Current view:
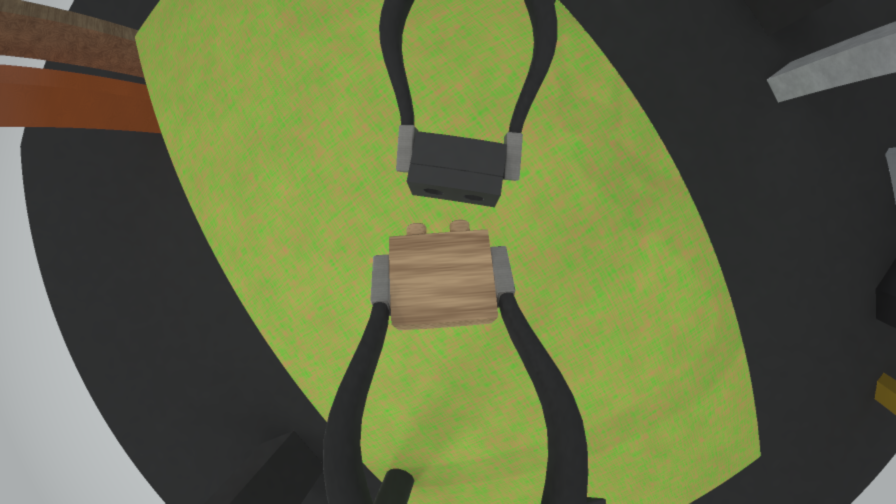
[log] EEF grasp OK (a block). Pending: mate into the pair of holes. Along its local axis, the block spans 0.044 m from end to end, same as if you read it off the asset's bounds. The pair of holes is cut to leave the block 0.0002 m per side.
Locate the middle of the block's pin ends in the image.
[437, 224]
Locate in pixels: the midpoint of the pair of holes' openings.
[453, 194]
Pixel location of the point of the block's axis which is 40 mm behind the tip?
[444, 315]
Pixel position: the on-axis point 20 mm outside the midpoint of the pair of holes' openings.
[446, 237]
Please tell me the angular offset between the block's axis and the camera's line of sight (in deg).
66°
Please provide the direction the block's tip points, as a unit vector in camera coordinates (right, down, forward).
[-0.07, -0.94, 0.32]
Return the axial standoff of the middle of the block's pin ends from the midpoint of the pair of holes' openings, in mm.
16 mm
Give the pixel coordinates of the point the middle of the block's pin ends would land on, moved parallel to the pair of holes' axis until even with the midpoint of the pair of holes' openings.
[443, 190]
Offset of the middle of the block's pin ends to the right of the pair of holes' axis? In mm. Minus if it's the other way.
-5
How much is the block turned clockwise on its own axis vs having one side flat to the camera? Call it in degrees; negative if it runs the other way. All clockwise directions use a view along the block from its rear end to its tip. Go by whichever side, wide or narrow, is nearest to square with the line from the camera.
0
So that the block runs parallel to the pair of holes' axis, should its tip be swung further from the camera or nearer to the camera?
nearer
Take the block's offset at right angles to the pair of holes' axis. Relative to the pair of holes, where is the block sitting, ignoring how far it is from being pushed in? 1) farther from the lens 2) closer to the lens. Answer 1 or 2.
2
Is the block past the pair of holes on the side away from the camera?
No
